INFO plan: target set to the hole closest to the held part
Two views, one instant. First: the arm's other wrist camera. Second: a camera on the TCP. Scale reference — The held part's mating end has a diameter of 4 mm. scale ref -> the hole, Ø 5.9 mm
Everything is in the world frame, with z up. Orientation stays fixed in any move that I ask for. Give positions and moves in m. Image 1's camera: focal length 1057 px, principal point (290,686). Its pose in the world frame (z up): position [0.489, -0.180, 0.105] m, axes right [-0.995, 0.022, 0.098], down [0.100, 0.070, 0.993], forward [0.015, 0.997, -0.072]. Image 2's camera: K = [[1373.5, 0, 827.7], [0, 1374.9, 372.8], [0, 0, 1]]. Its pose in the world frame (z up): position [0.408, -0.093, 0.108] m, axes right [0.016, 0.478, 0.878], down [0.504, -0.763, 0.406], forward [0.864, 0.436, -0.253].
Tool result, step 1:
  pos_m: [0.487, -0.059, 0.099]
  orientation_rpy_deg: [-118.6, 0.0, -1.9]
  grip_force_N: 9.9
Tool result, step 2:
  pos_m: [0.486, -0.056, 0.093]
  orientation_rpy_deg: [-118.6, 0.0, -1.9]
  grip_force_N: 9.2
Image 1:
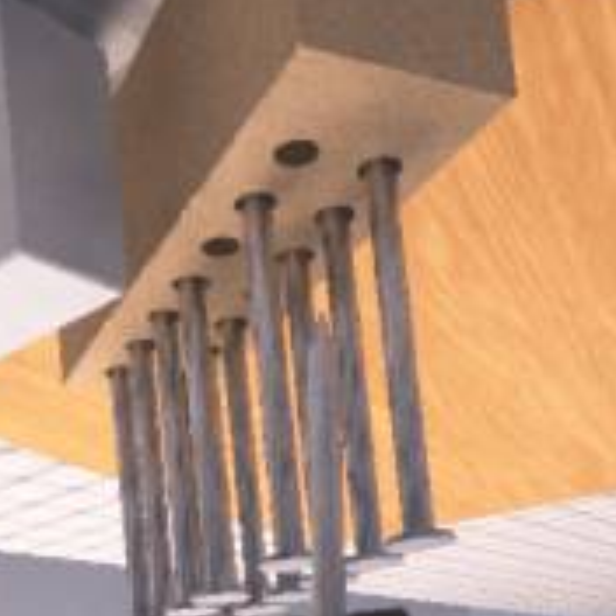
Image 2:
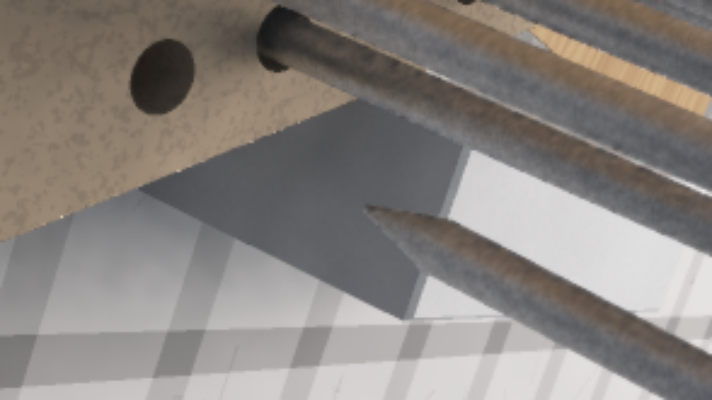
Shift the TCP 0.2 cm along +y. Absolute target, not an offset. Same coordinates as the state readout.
[0.486, -0.054, 0.093]

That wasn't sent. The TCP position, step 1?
[0.487, -0.059, 0.099]

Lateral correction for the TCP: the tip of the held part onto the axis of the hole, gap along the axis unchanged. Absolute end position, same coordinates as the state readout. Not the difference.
[0.487, -0.053, 0.093]
